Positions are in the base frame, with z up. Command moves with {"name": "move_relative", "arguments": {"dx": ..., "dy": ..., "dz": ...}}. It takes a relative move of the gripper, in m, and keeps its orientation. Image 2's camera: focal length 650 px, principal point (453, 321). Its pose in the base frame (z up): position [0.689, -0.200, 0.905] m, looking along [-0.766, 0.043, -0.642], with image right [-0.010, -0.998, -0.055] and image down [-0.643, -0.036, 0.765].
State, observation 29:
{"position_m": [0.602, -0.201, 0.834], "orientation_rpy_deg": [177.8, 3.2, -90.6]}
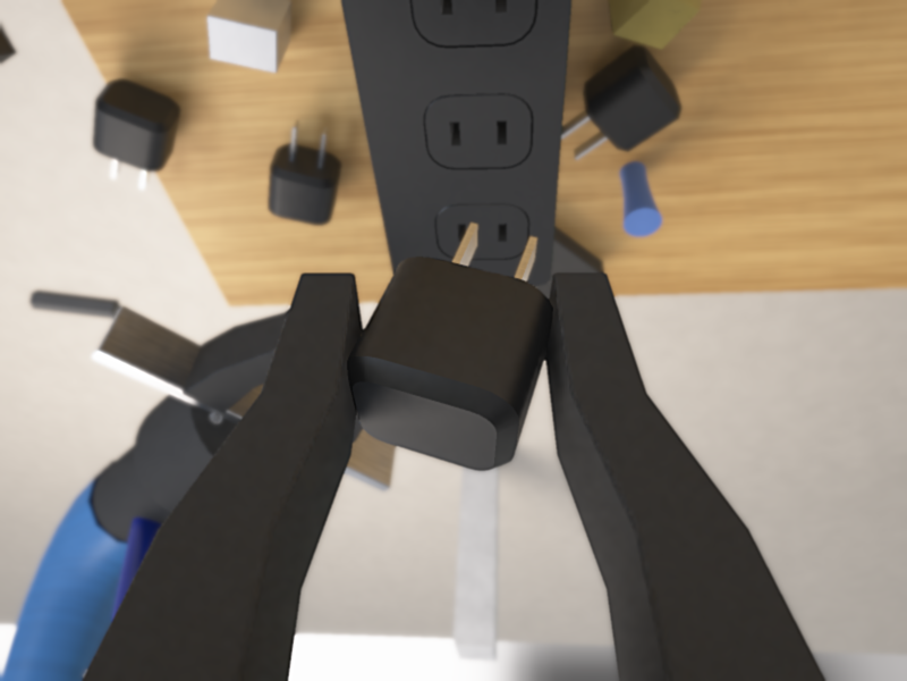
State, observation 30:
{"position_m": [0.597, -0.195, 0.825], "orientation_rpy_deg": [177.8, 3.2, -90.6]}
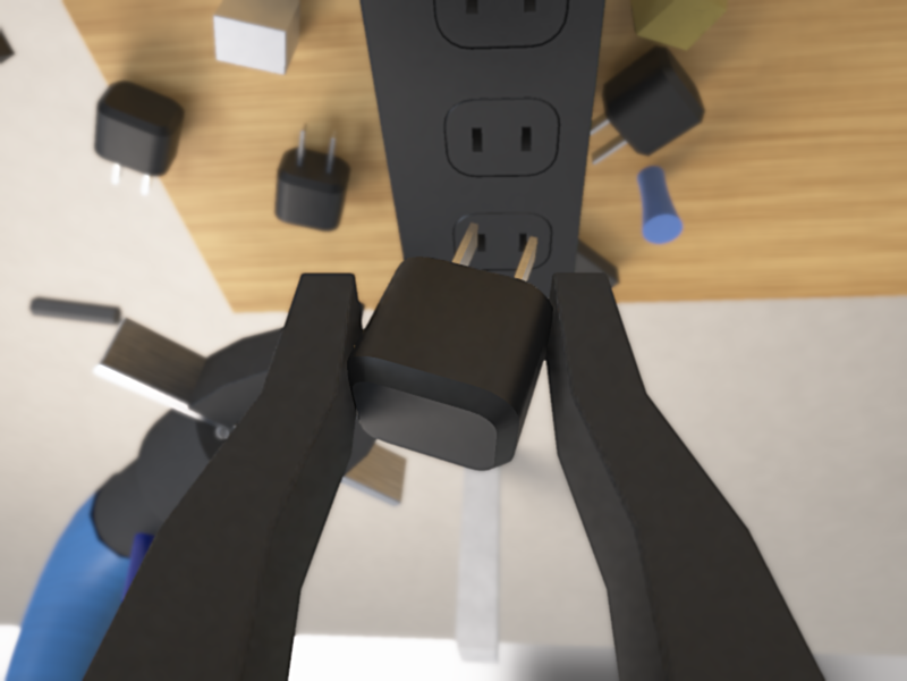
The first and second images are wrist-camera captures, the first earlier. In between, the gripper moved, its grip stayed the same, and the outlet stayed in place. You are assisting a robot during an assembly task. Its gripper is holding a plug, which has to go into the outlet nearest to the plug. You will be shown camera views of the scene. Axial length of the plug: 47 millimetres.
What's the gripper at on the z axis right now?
0.825

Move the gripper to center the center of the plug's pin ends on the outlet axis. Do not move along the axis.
{"name": "move_relative", "arguments": {"dx": -0.005, "dy": 0.000, "dz": 0.000}}

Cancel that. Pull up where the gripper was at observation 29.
[0.602, -0.201, 0.834]

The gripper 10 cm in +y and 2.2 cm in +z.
{"name": "move_relative", "arguments": {"dx": 0.000, "dy": 0.100, "dz": 0.022}}
